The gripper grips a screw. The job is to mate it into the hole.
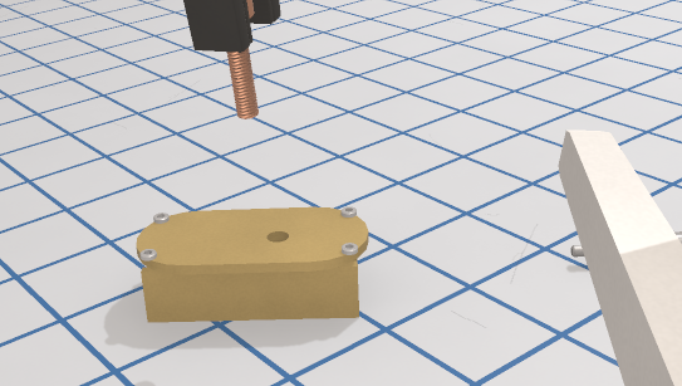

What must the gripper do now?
Tilt the screw's upper end 4 degrees right and 5 degrees to the far side, pivoting on its tip. Shift the screw 5.6 mm right and 6.5 mm to the far side. Then push it straight in.
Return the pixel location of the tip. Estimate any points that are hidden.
[248, 114]
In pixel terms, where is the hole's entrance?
[277, 236]
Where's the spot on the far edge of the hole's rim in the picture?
[277, 231]
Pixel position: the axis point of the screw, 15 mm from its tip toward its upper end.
[239, 63]
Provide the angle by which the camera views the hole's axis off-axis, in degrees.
62 degrees
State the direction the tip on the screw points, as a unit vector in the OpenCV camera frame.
[0.13, 0.87, 0.48]
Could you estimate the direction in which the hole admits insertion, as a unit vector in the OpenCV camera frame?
[0.07, 0.91, 0.40]
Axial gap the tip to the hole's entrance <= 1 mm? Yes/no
no
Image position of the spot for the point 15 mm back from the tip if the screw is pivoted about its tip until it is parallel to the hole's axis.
[243, 61]
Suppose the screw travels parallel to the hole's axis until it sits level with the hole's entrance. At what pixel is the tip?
[259, 249]
